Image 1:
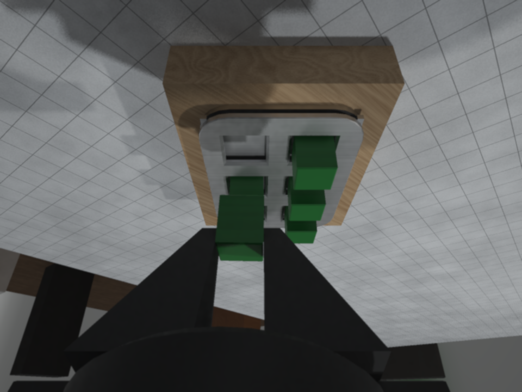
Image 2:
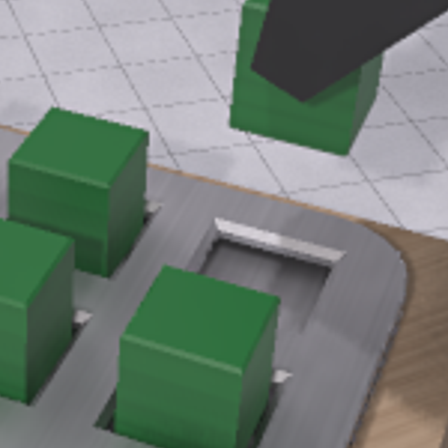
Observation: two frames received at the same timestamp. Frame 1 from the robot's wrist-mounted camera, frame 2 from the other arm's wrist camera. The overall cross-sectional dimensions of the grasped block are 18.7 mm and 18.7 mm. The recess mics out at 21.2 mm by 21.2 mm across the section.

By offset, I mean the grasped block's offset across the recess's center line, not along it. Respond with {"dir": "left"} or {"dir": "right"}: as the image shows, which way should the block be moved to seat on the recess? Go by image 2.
{"dir": "left"}

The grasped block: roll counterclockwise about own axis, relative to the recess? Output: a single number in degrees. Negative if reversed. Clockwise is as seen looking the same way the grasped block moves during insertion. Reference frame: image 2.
0.0

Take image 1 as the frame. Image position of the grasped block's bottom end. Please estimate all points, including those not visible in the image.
(243, 205)

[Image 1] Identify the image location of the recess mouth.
(245, 151)

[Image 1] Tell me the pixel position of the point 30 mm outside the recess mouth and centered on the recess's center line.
(243, 203)

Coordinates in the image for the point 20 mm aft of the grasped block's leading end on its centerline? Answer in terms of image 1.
(240, 247)

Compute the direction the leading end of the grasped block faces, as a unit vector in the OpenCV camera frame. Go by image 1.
[0.02, -0.85, 0.53]

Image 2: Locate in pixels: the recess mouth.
(258, 274)

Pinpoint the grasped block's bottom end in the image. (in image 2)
(303, 115)

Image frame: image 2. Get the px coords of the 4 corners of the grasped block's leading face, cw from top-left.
(265, 76), (371, 102), (343, 157), (232, 129)

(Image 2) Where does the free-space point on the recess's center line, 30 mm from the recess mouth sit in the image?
(276, 128)

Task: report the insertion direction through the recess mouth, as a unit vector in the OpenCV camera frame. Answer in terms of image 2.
[0.00, 0.83, 0.55]

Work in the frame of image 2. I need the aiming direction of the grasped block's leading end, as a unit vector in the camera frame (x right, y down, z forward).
[-0.02, 0.84, 0.54]

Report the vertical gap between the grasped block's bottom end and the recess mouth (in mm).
33.5 mm

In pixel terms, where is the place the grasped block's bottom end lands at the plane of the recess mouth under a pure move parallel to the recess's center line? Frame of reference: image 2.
(281, 280)

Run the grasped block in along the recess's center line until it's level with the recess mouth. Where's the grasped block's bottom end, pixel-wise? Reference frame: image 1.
(244, 146)

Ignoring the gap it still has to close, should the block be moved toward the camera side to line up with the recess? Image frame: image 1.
No
